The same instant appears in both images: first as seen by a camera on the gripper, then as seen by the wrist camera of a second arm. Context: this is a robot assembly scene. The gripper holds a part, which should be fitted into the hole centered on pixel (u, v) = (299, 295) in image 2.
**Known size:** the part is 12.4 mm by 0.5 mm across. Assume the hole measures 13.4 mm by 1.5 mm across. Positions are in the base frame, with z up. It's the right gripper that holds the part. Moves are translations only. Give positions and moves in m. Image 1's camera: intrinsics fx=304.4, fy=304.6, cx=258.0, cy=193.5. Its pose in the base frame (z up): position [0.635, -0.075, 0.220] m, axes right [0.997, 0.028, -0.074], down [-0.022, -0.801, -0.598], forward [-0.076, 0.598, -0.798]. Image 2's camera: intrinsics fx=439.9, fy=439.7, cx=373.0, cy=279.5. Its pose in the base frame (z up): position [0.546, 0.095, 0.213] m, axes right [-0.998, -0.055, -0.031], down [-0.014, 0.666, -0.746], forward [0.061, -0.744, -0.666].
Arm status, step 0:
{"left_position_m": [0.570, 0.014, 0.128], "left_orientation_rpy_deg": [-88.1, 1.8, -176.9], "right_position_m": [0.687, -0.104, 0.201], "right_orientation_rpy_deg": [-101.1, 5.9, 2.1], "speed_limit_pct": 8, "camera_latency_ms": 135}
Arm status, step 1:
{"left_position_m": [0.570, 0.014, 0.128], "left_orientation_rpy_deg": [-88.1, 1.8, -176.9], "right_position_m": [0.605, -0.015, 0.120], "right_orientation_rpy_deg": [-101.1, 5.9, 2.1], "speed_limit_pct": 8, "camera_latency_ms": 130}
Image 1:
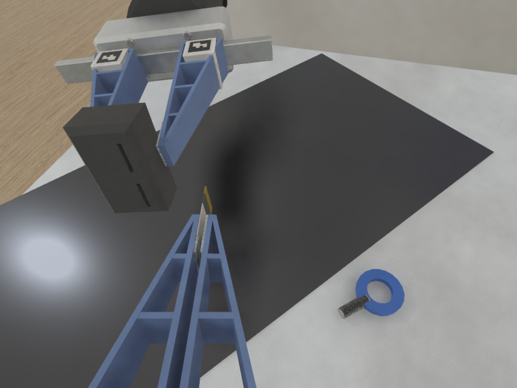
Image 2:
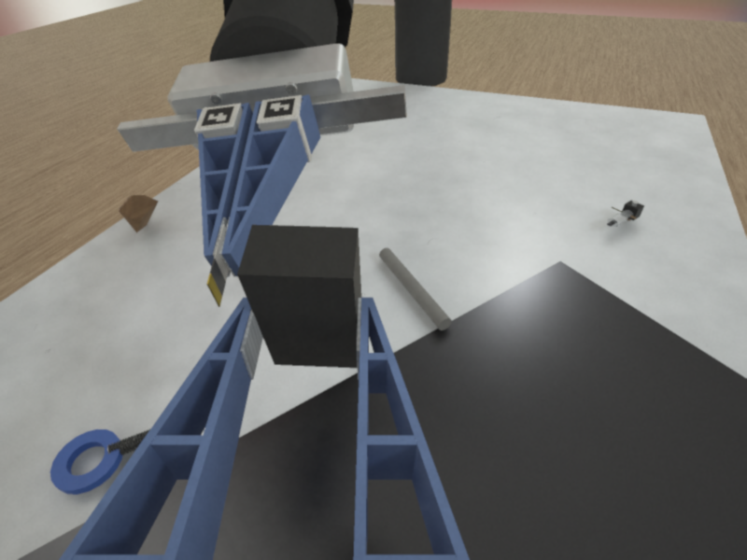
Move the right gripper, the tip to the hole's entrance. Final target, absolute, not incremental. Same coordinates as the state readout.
[0.577, -0.015, 0.121]
